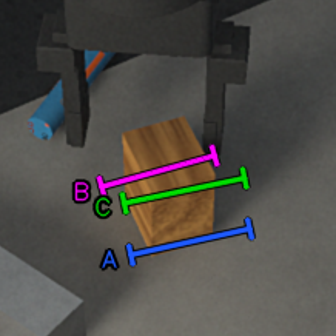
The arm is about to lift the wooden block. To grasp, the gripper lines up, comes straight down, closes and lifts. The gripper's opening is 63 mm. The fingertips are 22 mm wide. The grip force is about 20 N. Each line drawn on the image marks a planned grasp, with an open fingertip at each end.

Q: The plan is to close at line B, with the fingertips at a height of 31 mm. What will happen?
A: It's held firmly, and lifts cleanly.
